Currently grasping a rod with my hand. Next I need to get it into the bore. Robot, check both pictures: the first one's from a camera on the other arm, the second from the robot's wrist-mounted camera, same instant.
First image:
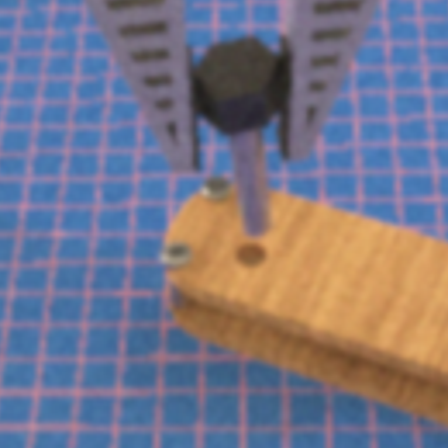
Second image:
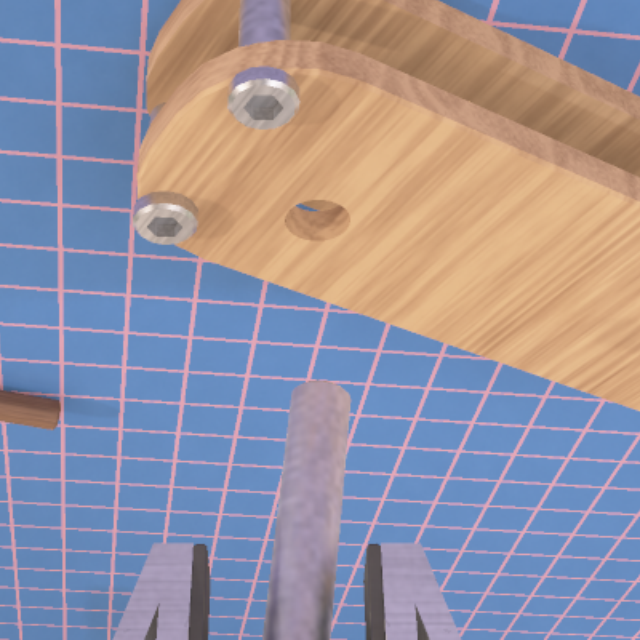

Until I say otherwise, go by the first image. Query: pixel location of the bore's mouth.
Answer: (251, 255)
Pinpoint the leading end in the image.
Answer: (258, 227)
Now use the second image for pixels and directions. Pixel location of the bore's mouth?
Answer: (317, 220)
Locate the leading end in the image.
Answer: (321, 394)
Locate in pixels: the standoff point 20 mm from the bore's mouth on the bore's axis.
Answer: (320, 386)
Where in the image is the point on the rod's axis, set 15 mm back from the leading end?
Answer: (307, 532)
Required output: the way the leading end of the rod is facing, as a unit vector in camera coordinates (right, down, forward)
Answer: [0.10, -0.77, 0.63]
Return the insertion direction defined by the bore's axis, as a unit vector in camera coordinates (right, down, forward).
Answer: [0.00, -0.77, 0.64]
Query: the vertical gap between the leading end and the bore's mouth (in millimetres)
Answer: 16
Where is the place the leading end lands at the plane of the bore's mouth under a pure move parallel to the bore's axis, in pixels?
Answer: (318, 265)
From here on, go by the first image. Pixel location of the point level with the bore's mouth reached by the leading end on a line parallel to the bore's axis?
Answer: (257, 283)
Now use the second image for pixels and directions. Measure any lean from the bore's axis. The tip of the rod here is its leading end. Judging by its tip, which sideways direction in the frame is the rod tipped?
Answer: Right
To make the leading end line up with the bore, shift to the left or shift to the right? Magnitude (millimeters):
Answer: 0 mm
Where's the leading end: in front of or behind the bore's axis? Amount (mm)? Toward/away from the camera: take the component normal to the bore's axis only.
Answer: 8 mm behind
